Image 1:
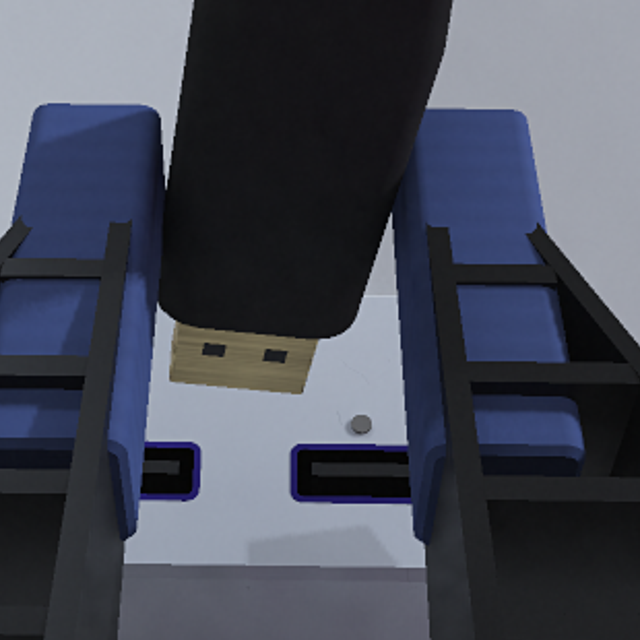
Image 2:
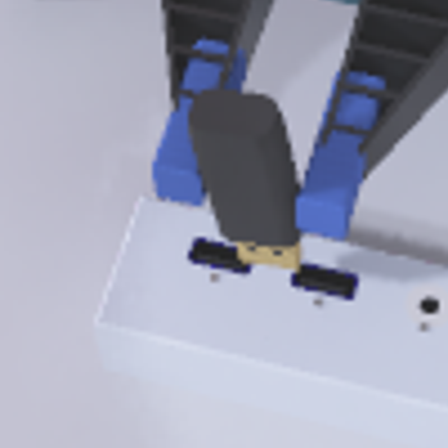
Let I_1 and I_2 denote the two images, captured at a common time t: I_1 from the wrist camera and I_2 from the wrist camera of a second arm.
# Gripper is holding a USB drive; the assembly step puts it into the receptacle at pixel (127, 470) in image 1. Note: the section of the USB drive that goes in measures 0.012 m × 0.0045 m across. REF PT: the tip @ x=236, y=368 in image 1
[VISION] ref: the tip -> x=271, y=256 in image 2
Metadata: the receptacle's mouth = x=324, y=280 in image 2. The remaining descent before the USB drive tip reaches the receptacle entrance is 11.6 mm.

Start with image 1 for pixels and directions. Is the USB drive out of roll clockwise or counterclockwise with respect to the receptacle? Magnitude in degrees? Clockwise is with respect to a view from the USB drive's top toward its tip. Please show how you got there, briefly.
Across its tip, its midline runs from x=169, y=362 to x=302, y=375
Matched to the receptacle, that would run from x=169, y=362 to x=302, y=375
So it's rolled about 0°
So: 0 degrees
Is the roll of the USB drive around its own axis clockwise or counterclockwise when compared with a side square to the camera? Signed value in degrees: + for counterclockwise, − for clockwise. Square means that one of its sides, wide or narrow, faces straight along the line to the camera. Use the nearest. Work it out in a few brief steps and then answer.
Across its tip, its midline runs from x=169, y=362 to x=302, y=375
Square to the camera, that would run from x=171, y=353 to x=301, y=384
So it's rolled about 9° counterclockwise
So: 9
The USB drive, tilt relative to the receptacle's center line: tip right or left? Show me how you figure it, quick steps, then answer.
Tip at x=236, y=368
30 mm back along its center line: x=291, y=138
If it were straight, that would be at x=231, y=130
The difference has a component of 58.2 px right
At about 13.53 px/mm, that's 58.2 / 13.53 = 4.3 mm
Its top leans asin(4.3 / 30) = 8° that way, so its tip points left
So: left
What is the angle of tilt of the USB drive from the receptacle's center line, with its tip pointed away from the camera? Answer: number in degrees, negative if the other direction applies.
2
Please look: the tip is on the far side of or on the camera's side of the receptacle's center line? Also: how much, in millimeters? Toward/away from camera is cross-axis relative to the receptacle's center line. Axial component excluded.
far side, 2.3 mm
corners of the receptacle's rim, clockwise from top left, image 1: x=63, y=446, x=194, y=448, x=192, y=494, x=57, y=492
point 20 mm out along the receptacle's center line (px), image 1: x=110, y=342
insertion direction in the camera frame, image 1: [-0.01, 0.69, 0.72]
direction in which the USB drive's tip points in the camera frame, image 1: [-0.15, 0.67, 0.72]
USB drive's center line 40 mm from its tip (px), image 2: x=240, y=140
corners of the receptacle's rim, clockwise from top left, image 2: x=298, y=263, x=357, y=277, x=351, y=298, x=292, y=284
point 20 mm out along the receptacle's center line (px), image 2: x=327, y=232
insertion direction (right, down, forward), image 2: [-0.02, 0.42, 0.91]
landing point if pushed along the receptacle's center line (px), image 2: x=272, y=283
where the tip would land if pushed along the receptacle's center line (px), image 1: x=237, y=439
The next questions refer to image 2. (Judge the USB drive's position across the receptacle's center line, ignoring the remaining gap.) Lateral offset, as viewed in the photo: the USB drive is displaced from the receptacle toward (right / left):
Left
